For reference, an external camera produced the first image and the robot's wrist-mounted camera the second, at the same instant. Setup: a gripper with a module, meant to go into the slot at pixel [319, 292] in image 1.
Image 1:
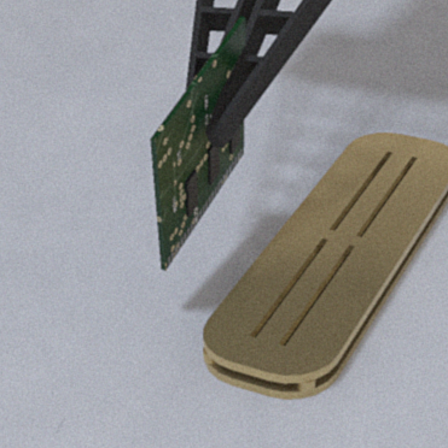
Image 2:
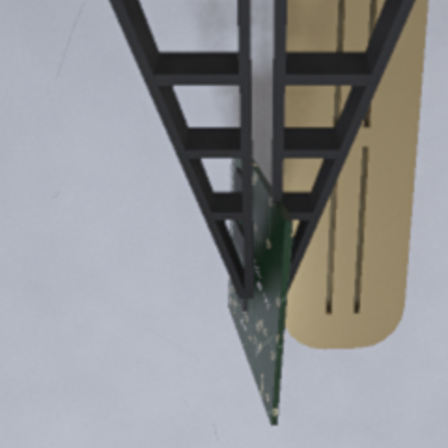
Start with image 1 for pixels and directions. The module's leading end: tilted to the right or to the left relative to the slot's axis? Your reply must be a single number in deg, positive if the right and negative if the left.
-2
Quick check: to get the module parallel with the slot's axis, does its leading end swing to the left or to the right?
right
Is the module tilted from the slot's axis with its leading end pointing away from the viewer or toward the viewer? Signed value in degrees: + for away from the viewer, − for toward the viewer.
+15
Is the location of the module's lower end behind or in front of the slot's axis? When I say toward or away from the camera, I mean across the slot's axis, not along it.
behind
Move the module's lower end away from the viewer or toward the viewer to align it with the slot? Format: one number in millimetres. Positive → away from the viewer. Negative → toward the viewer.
-23.4
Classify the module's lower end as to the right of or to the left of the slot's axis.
left
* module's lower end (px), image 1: (204, 209)
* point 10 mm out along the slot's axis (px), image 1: (319, 264)
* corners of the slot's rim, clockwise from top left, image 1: (349, 245), (355, 246), (285, 345), (278, 343)
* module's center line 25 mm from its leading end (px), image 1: (202, 149)
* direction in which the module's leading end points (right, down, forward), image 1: [-0.01, 0.55, 0.83]
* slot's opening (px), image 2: (360, 233)
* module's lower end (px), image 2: (232, 225)
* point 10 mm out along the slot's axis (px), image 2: (369, 241)
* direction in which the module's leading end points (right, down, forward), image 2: [-0.24, -0.48, 0.84]
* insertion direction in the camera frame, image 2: [-0.10, -0.29, 0.95]
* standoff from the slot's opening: 14.4 mm
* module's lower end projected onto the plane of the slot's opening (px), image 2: (229, 213)
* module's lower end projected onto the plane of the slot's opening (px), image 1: (206, 249)
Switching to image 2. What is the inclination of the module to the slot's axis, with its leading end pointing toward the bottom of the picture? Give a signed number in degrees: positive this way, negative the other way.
-13
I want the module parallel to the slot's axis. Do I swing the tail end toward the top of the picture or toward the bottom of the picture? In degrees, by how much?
up, 13 degrees
